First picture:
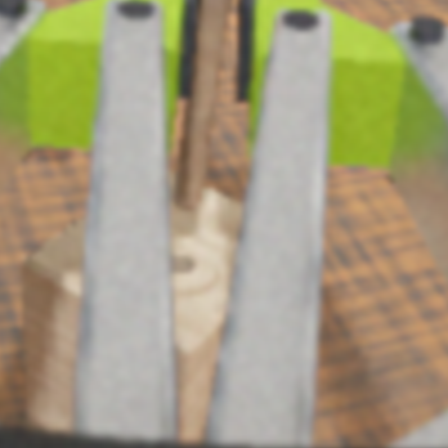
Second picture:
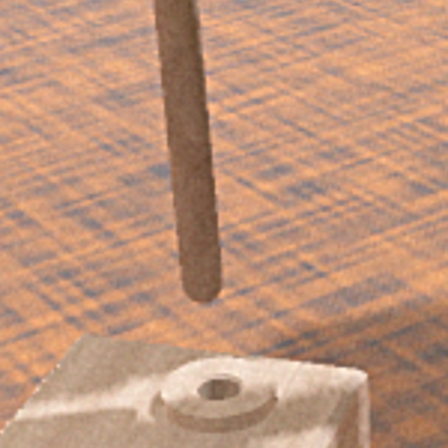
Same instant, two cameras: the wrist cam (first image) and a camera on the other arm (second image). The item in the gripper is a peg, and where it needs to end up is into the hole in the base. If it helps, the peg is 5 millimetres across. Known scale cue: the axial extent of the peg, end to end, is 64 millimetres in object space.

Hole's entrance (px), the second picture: [218, 386]
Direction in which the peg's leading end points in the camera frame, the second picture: [0.08, 0.86, 0.50]
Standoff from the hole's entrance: 12.0 mm
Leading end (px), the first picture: [185, 207]
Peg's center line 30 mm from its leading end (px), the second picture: [181, 55]
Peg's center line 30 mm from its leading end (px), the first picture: [206, 61]
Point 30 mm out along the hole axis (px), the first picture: [187, 125]

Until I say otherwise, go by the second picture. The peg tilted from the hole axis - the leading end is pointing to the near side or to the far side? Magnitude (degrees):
Near side, 4°

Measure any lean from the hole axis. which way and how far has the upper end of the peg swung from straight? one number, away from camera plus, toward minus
+4°
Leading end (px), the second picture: [204, 301]

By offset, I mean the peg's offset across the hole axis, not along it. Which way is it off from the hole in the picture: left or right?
Left

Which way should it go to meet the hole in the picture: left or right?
Right
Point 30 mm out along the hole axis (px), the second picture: [201, 162]
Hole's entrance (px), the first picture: [180, 261]
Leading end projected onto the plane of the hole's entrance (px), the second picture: [210, 386]
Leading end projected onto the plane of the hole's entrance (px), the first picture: [182, 258]

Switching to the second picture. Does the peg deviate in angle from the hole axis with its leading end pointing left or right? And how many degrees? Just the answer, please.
Right, 1°

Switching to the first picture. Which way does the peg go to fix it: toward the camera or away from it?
Toward the camera, 0.9 mm.

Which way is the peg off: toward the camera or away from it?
Away from the camera, 0.9 mm.
